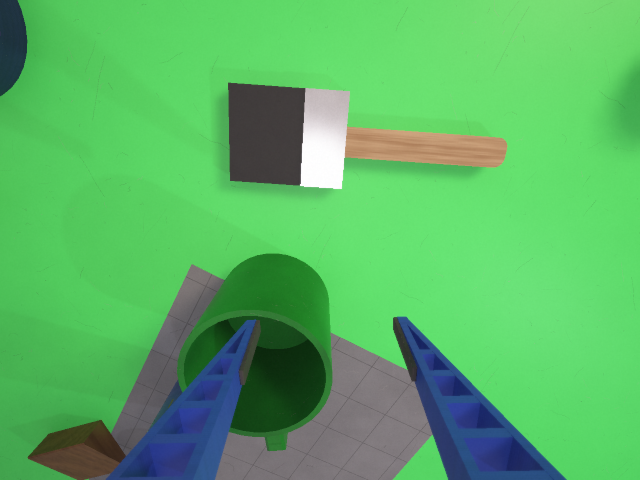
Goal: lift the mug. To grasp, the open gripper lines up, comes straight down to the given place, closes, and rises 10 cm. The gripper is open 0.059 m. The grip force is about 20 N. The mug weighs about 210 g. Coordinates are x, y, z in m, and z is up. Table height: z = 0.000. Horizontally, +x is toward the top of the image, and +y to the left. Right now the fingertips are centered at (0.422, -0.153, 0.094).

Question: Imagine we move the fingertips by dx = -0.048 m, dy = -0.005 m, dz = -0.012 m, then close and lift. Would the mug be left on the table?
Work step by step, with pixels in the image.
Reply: Open fingertips: (278, 392) and (391, 390)
Their height above the table: 0.083 m
Way in: clear.
Between the pads: nothing. They close 0.004 m short of it.
Answer: Yes
